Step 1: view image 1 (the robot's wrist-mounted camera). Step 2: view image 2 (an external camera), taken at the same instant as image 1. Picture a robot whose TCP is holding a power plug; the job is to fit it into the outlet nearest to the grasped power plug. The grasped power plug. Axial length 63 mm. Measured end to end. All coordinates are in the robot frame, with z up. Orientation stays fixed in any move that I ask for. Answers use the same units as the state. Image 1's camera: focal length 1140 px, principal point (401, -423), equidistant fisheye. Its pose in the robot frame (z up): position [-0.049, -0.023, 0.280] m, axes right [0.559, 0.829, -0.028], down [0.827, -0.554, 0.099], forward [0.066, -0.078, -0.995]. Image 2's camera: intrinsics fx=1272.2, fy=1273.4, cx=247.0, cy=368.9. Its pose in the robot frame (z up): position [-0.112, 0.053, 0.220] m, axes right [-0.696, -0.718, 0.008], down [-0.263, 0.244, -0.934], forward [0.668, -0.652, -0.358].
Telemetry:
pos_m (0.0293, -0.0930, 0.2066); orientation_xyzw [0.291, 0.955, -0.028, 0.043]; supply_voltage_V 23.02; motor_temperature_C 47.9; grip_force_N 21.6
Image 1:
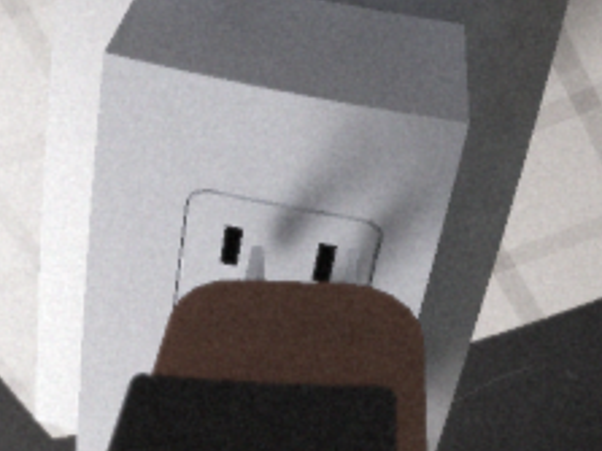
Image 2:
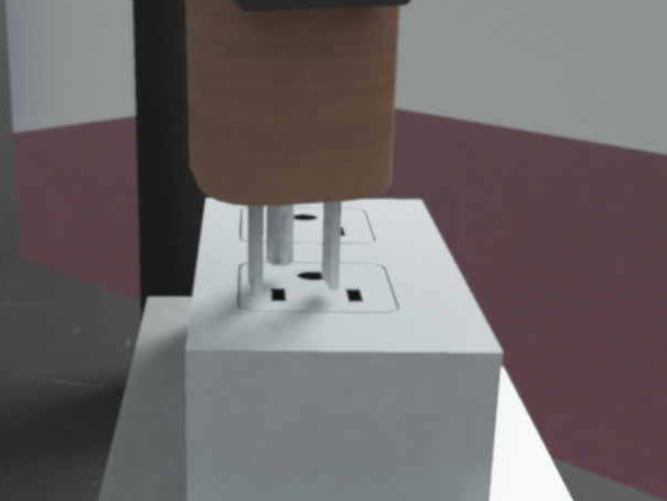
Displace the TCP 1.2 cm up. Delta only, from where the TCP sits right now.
(0.0000, 0.0000, 0.0120)
